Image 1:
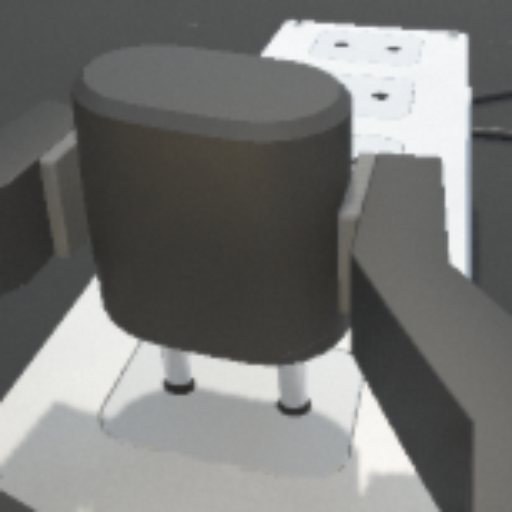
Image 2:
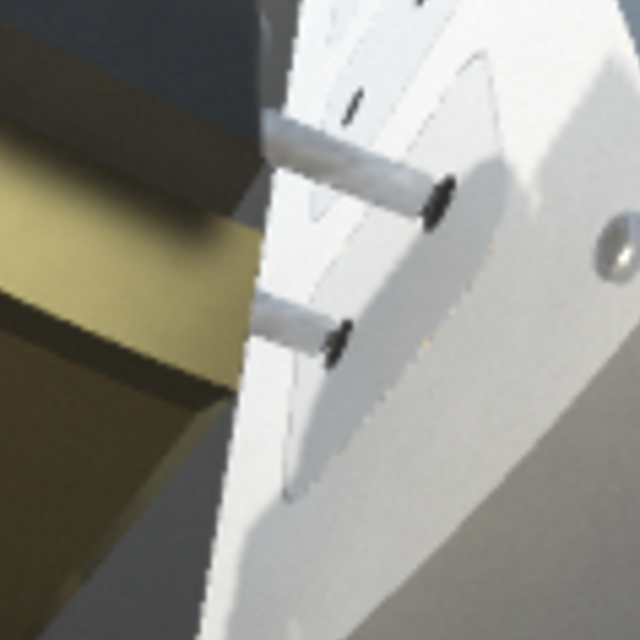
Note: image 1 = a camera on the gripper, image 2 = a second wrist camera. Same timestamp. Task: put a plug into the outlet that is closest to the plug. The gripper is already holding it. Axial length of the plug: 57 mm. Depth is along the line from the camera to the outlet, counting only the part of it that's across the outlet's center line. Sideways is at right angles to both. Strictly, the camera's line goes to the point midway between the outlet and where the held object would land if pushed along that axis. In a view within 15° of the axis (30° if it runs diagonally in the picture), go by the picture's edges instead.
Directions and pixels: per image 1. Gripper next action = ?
It's lined up and straight, so guide it straight in.
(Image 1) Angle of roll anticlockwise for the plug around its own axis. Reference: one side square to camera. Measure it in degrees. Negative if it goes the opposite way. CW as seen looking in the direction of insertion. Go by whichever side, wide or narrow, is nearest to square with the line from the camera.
-20
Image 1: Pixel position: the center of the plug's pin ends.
(235, 390)
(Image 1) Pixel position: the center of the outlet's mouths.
(235, 395)
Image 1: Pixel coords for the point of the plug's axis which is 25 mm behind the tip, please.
(221, 275)
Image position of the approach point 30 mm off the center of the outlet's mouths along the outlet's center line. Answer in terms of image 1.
(219, 255)
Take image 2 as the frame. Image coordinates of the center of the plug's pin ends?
(374, 272)
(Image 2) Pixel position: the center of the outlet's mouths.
(386, 277)
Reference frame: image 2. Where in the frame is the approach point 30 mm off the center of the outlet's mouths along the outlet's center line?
(65, 141)
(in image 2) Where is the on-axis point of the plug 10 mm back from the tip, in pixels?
(268, 231)
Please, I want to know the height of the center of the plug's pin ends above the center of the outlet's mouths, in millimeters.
1.2 mm
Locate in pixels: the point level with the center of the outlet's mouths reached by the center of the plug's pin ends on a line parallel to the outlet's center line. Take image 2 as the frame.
(386, 277)
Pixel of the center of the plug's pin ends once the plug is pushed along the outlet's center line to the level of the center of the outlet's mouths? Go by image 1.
(235, 395)
